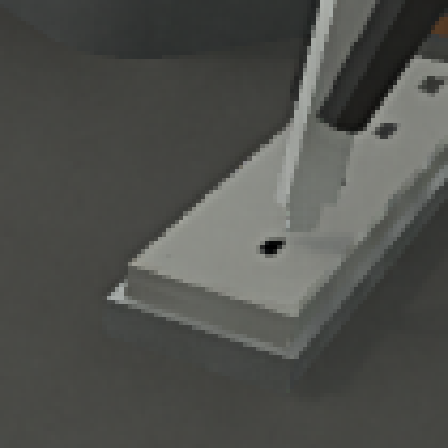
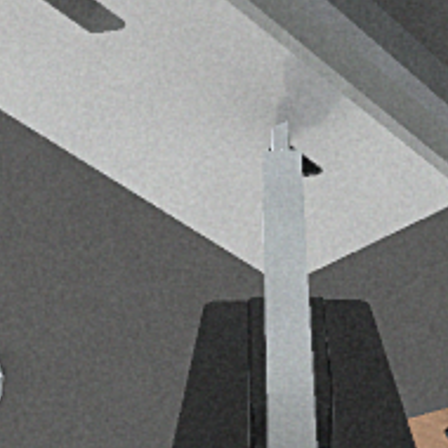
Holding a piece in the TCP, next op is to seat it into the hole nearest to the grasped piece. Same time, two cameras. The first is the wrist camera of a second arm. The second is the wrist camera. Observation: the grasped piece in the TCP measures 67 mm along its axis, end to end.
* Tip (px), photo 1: (298, 230)
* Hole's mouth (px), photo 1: (271, 246)
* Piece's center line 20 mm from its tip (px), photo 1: (322, 135)
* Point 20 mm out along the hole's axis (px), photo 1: (293, 151)
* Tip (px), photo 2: (279, 140)
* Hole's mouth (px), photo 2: (292, 160)
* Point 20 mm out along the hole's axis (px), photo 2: (300, 301)
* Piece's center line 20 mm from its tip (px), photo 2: (284, 284)
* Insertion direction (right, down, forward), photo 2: [-0.01, -0.70, 0.71]
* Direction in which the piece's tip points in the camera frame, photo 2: [0.00, -0.69, 0.72]
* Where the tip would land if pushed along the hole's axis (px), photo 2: (279, 127)
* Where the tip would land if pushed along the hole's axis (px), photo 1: (296, 239)

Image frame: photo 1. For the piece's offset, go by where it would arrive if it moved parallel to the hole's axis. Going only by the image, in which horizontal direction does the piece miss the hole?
Rightward

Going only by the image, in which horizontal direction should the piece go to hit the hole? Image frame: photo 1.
Leftward

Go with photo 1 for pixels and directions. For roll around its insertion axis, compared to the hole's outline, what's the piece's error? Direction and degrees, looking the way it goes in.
Clockwise 41°

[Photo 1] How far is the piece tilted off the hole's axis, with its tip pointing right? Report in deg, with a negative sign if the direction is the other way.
0

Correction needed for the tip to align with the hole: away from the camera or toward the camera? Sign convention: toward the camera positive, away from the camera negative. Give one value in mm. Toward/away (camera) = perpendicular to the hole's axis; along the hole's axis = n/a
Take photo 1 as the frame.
+5.0

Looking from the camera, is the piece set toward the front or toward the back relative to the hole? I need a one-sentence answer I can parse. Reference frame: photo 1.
It is set toward the back.
